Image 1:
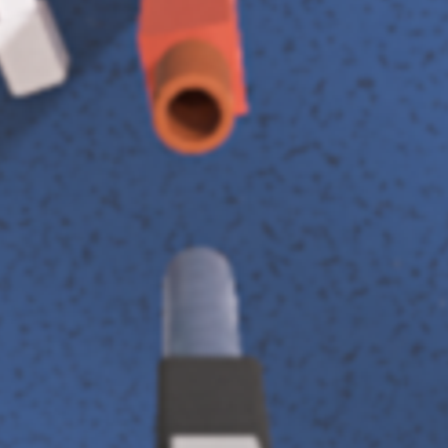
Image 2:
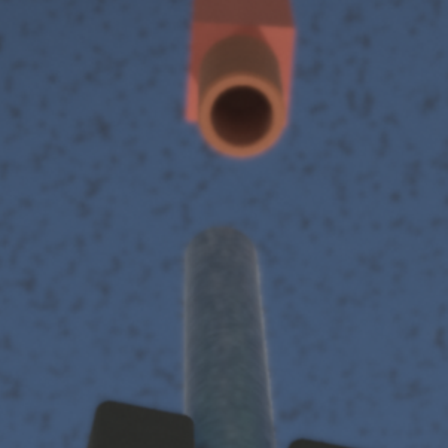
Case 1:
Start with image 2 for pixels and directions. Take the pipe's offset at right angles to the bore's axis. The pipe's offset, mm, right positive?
-2.6 mm
